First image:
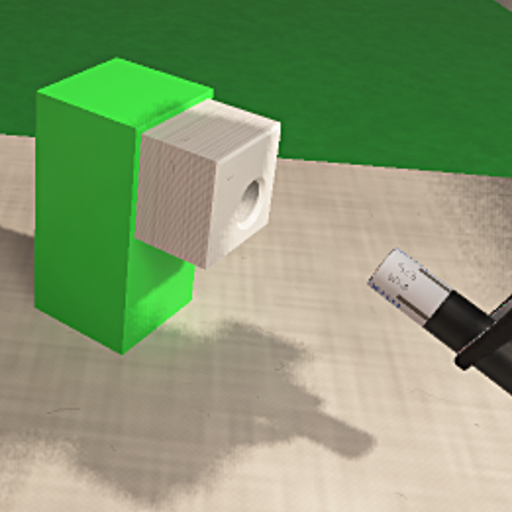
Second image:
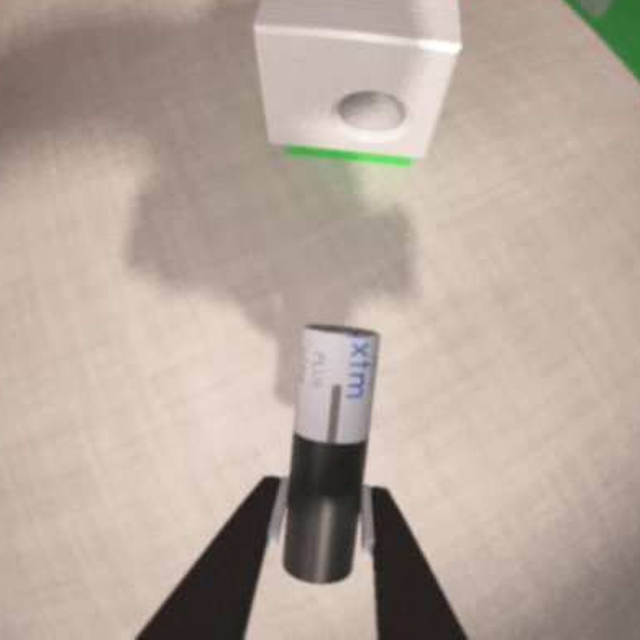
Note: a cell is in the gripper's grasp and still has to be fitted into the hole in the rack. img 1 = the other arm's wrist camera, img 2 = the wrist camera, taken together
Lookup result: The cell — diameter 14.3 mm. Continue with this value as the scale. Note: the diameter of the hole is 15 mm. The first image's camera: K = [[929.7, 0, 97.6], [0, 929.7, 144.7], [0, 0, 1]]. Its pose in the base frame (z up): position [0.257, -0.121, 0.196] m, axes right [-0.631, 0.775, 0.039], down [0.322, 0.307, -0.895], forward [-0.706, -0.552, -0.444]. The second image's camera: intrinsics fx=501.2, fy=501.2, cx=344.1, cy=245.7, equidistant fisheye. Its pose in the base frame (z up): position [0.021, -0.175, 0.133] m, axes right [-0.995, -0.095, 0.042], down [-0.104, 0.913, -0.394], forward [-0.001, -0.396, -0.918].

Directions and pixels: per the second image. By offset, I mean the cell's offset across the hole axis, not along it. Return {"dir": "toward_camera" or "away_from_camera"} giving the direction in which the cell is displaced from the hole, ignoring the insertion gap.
{"dir": "away_from_camera"}
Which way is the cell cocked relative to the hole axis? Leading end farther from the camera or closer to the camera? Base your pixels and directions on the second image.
Closer
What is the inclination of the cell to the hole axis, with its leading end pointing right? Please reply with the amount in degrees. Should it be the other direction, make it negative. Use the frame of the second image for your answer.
0.2
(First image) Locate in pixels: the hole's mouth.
(251, 203)
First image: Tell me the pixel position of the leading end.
(381, 265)
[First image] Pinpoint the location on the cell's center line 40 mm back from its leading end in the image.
(500, 355)
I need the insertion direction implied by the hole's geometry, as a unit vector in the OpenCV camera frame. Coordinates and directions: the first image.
[-0.78, -0.31, 0.55]
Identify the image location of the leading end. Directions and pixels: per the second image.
(341, 328)
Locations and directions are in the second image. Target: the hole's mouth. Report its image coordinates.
(371, 118)
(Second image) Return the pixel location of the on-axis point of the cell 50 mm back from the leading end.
(317, 567)
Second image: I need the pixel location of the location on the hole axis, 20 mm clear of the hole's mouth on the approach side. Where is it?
(364, 198)
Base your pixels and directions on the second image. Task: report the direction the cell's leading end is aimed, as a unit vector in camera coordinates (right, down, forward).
[0.10, -0.99, 0.07]
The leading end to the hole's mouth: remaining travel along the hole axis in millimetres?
46.0 mm
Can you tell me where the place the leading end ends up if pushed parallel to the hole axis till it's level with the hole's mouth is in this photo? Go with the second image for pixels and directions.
(361, 124)
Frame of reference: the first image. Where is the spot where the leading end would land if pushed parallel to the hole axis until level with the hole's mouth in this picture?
(247, 212)
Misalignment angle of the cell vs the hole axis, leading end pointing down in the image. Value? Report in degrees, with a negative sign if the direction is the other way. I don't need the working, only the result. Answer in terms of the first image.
-15.9
